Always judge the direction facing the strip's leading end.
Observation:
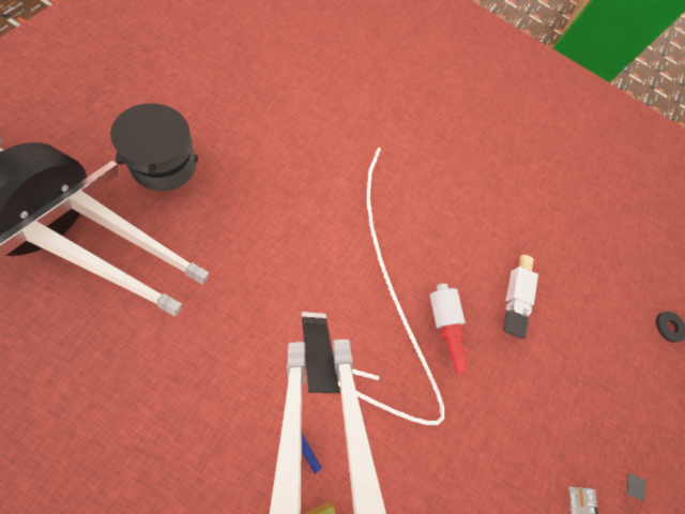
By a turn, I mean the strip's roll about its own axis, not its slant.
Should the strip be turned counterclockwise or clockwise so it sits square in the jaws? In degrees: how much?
11.0° clockwise
